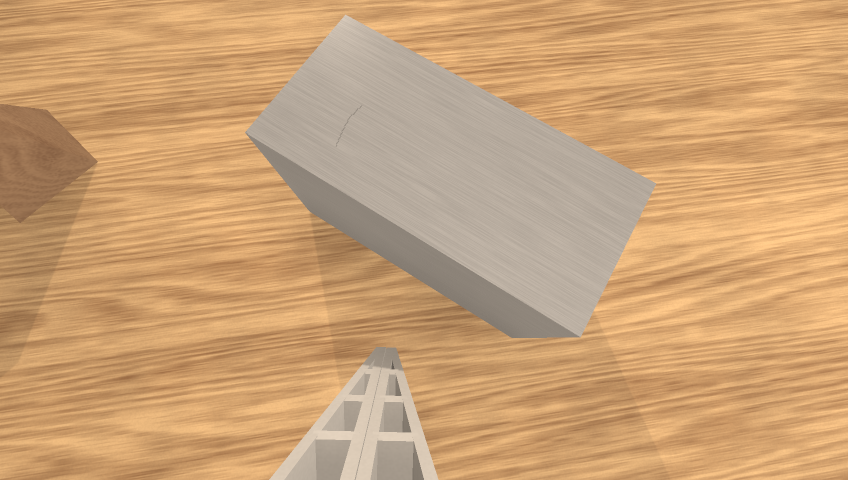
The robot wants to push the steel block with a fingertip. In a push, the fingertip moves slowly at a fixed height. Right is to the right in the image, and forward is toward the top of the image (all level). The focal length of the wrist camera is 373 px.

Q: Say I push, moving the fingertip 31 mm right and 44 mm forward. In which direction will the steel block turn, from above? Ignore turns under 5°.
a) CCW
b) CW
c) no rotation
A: a

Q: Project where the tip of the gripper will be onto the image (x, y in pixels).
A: (467, 243)

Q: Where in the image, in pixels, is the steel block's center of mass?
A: (441, 200)
